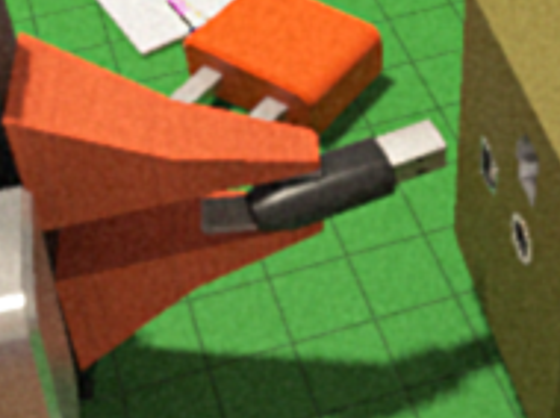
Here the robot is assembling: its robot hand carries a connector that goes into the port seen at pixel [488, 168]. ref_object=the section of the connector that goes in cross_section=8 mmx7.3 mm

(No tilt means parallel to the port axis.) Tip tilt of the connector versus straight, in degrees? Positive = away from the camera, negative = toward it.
+7°

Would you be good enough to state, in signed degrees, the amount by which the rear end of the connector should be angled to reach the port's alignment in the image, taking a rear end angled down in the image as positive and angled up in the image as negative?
-8°

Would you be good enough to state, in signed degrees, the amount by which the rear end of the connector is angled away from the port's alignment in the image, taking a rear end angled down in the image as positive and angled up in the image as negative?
+8°

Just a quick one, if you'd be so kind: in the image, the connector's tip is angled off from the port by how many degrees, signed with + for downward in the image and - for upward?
-8°

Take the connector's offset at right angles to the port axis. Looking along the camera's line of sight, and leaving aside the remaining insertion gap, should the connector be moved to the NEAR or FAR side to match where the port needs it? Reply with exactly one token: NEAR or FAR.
NEAR

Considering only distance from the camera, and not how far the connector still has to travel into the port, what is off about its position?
It is too far from the camera

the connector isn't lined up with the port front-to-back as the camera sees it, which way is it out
back, away from the camera

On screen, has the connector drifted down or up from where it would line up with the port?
Up

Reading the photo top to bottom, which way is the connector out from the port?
Toward the top

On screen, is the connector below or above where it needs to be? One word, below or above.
above
